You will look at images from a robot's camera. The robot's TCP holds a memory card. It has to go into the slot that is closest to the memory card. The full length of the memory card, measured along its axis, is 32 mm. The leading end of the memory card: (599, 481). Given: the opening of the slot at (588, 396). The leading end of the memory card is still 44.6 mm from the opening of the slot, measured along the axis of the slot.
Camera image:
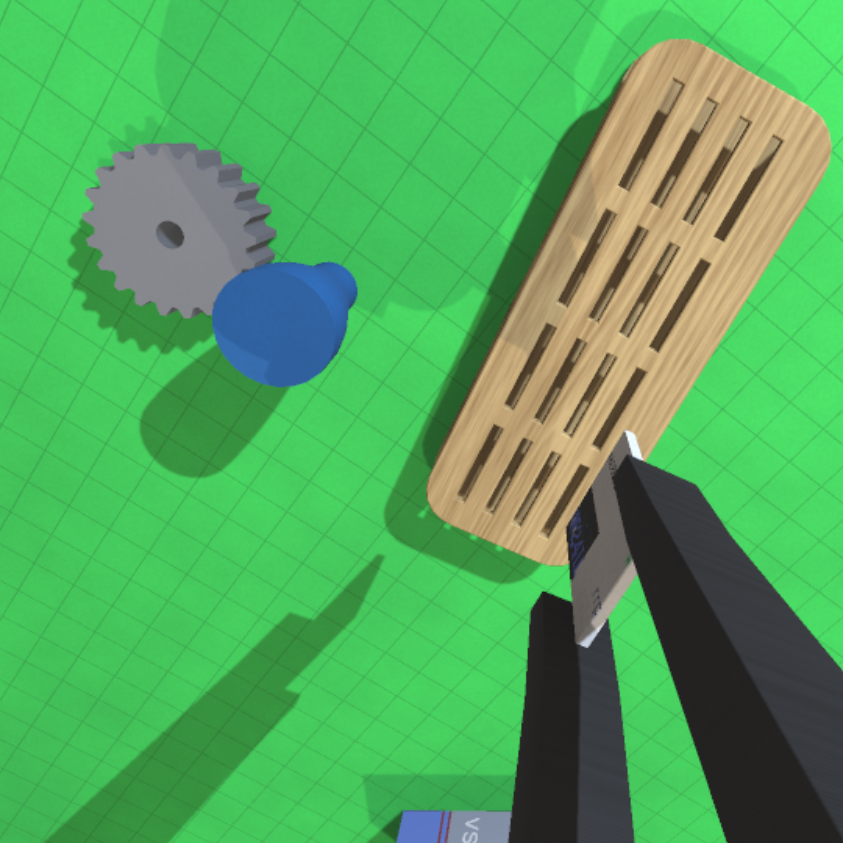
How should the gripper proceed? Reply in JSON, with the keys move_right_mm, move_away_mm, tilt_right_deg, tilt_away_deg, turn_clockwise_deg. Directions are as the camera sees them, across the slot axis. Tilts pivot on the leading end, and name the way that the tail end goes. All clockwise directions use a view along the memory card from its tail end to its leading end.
{"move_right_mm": -0.1, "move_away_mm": 0.2, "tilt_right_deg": -2, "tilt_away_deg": -2, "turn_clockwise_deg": 0}
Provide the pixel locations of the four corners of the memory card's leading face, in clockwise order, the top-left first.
(624, 429), (634, 433), (575, 530), (565, 526)
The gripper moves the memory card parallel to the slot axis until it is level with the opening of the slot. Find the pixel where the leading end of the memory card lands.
(588, 396)
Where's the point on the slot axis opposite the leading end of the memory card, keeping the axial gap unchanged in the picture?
(598, 482)
